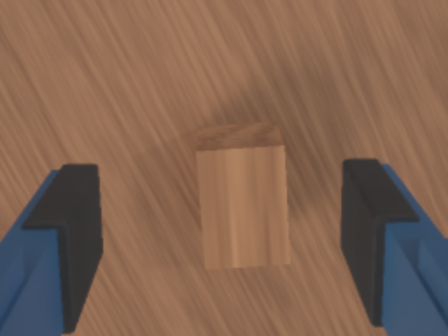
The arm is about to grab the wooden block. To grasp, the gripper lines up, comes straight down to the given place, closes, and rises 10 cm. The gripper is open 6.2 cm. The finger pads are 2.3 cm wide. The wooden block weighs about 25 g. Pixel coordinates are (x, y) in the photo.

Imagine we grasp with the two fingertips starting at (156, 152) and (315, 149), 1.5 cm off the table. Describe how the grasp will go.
It's held firmly, and lifts cleanly.
